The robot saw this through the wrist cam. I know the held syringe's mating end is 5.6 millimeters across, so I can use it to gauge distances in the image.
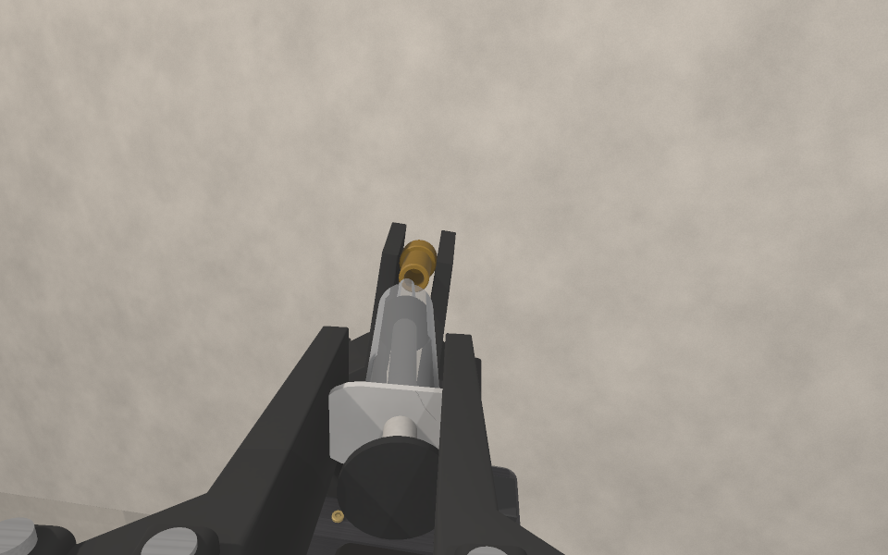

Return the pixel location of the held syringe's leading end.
(406, 285)

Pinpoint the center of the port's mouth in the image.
(413, 278)

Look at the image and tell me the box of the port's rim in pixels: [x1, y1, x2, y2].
[403, 268, 424, 288]

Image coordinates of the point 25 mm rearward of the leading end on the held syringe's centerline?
(405, 319)

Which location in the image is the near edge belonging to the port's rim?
(416, 269)

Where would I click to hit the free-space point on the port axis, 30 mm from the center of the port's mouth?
(404, 316)

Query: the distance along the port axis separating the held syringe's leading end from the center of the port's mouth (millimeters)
2.9

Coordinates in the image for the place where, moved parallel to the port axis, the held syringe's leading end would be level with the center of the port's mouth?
(407, 282)

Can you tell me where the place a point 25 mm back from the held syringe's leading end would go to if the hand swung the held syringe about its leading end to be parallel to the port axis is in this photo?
(397, 317)

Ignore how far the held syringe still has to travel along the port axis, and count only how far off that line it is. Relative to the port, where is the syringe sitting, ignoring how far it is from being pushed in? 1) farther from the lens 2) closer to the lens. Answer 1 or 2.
1

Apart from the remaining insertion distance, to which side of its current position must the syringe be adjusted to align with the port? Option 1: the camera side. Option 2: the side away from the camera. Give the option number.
1

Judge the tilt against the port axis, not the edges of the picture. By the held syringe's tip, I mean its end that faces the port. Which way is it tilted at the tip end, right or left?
left

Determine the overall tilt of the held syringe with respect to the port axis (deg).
4
